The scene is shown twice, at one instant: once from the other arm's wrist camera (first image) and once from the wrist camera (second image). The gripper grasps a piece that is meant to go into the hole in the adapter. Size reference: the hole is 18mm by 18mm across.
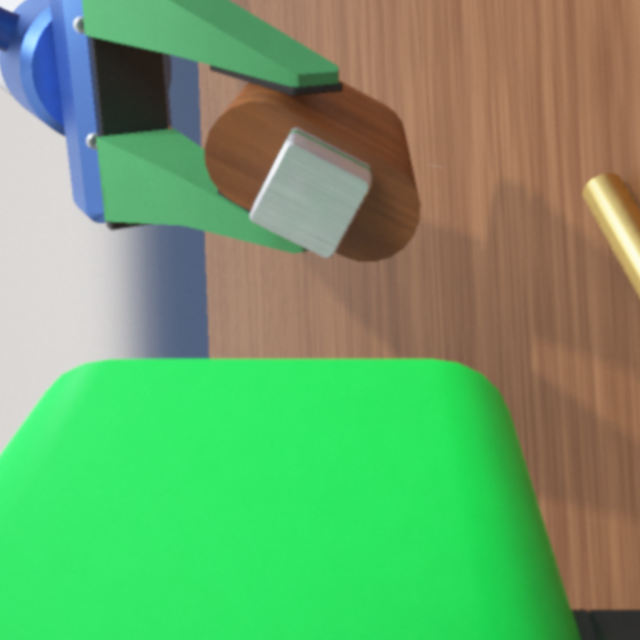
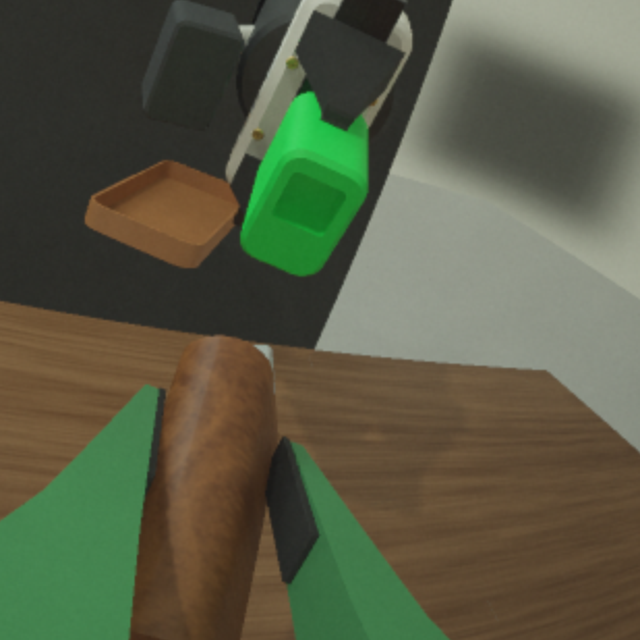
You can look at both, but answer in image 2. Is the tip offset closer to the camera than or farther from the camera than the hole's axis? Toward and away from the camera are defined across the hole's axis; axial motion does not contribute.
Farther
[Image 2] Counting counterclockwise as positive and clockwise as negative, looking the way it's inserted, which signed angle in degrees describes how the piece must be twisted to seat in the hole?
-28°
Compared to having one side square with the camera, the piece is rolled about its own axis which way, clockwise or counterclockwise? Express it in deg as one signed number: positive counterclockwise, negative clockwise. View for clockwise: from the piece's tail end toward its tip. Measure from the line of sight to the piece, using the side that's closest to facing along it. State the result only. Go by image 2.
14
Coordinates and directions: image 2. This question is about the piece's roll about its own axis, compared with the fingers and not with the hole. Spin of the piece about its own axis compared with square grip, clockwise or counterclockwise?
Counterclockwise
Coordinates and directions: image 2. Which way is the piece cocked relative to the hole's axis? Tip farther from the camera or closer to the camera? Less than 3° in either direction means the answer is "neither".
neither
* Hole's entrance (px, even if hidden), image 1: (217, 481)
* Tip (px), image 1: (309, 202)
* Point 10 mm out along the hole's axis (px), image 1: (232, 427)
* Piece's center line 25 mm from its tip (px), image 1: (317, 166)
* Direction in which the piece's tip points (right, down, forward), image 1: [0.00, 0.34, -0.94]
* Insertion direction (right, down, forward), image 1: [0.00, 0.34, -0.94]
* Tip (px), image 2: (240, 367)
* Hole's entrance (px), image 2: (308, 204)
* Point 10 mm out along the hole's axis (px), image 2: (306, 223)
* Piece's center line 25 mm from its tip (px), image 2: (219, 454)
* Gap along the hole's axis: 68 mm
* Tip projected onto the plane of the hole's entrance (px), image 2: (276, 206)
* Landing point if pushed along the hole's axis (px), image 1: (266, 403)
